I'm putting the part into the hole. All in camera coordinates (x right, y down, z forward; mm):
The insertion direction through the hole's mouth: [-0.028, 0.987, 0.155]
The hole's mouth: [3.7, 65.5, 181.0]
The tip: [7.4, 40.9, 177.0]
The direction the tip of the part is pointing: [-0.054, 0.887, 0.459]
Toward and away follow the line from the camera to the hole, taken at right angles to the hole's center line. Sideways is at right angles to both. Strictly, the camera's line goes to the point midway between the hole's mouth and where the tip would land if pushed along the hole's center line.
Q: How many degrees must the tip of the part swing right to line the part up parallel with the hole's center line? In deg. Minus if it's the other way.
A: 2.4
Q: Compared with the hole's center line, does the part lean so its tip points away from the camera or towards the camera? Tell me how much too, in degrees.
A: 18.3 deg away
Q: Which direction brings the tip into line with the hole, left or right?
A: left
